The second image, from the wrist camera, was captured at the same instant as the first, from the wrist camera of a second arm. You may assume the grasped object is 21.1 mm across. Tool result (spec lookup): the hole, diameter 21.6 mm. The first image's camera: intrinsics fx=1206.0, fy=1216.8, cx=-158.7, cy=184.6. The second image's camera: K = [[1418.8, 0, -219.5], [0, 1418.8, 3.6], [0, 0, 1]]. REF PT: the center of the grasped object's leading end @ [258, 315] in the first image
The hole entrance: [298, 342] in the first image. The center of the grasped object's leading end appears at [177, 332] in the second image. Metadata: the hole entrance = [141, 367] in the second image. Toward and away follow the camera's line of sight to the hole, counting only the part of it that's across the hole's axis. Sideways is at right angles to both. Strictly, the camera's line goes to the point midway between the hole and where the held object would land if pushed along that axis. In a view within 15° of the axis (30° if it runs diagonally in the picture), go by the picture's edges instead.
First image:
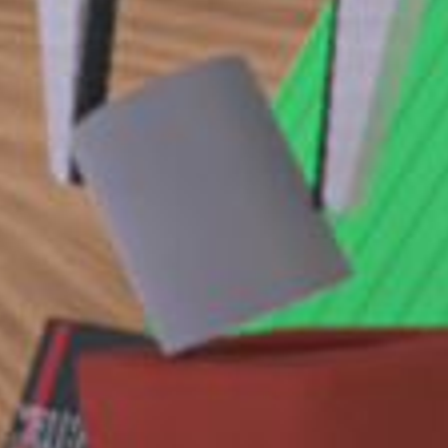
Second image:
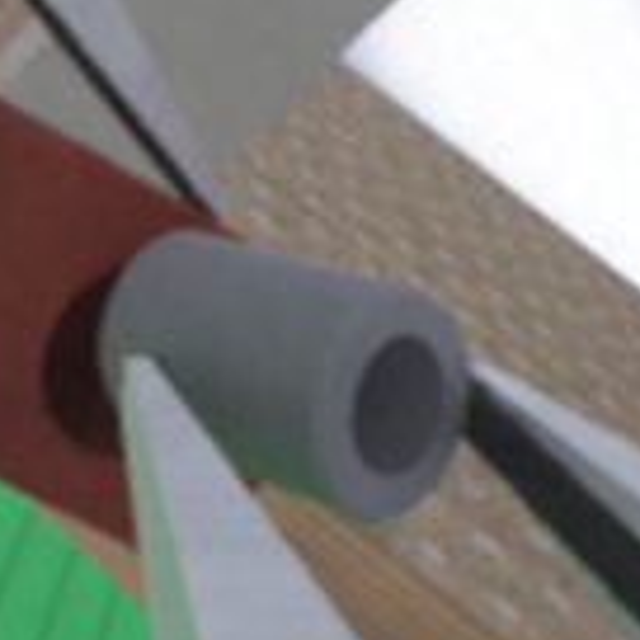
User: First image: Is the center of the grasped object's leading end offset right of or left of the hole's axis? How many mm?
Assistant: left, 4 mm
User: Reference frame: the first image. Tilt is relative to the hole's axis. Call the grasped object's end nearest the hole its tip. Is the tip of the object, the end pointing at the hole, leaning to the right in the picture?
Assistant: Yes
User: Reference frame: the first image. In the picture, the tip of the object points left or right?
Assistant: right
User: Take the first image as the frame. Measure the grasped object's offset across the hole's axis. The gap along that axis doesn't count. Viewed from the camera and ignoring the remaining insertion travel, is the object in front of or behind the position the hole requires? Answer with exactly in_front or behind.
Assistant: in_front
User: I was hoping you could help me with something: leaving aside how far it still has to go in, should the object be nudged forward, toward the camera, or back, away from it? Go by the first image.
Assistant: back
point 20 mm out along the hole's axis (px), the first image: [274, 156]
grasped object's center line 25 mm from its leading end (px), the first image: [156, 103]
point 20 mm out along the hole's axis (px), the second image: [243, 452]
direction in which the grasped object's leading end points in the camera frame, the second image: [-0.51, -0.05, 0.86]
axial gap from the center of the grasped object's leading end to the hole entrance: 3 mm
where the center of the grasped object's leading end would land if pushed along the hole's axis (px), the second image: [161, 320]
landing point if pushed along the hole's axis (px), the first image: [262, 348]
